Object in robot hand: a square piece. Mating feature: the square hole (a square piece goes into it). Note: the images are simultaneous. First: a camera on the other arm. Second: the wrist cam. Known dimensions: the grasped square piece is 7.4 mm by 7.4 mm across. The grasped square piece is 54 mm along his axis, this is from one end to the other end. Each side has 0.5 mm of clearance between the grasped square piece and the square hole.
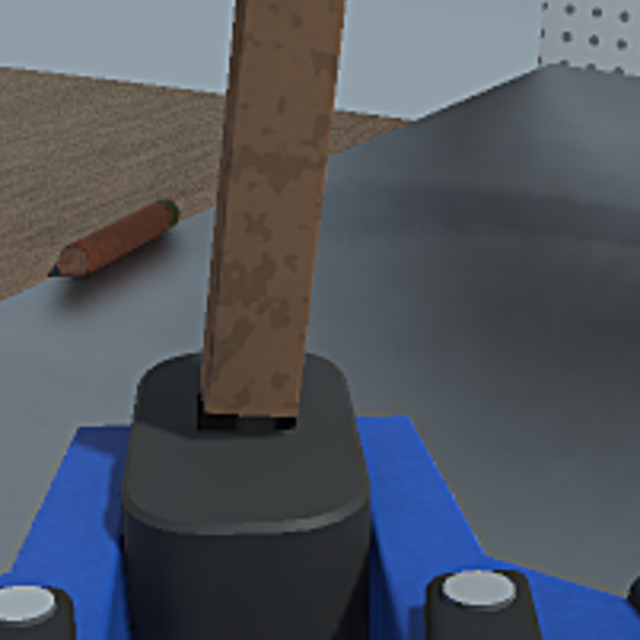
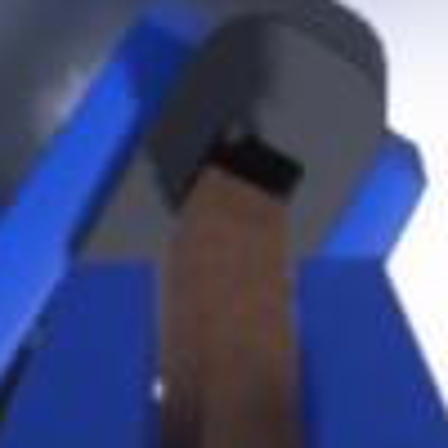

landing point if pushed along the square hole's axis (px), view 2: (228, 211)
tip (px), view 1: (247, 395)
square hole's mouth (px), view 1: (245, 410)
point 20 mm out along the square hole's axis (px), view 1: (237, 179)
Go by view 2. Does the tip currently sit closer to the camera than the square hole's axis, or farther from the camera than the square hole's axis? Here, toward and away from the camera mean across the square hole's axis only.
farther
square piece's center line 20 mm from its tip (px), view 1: (272, 158)
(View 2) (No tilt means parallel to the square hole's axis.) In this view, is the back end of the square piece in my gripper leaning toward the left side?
No
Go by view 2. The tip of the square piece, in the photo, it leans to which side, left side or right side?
left
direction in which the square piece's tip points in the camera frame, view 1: [-0.10, 0.94, 0.33]
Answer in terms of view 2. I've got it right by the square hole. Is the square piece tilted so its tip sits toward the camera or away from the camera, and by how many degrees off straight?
Tip toward the camera, 3.4°
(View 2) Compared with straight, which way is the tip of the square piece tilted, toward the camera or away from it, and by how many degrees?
Toward the camera, 3.4°
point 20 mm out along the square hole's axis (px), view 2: (223, 245)
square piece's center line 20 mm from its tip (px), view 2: (227, 308)
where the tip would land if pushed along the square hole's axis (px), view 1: (248, 423)
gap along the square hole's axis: 2.5 mm
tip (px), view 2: (226, 218)
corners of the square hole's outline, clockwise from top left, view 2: (225, 118), (308, 167), (259, 246), (177, 198)
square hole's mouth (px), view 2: (242, 183)
